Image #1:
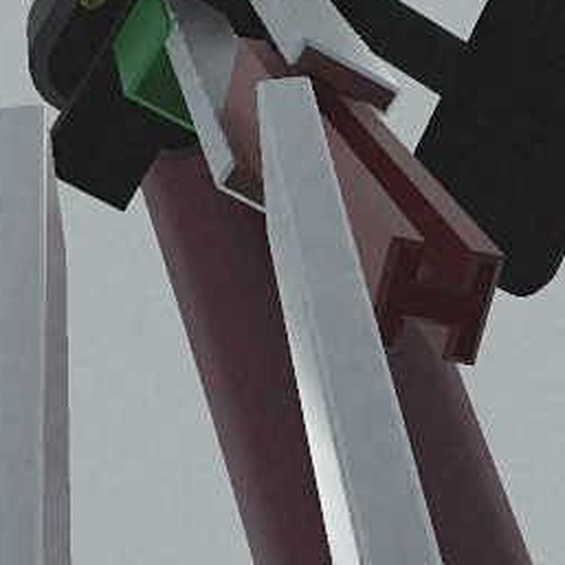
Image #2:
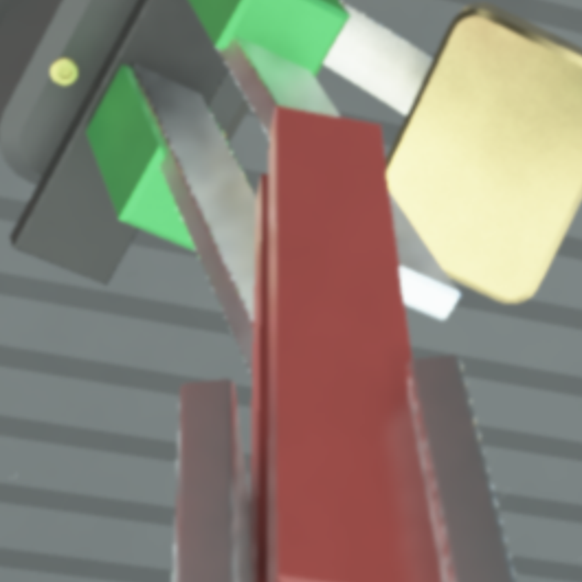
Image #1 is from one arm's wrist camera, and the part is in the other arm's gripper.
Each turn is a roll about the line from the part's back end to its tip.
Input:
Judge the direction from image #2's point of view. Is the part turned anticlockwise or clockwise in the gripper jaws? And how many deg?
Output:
Clockwise, 17°
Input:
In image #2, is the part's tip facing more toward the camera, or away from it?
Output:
Away
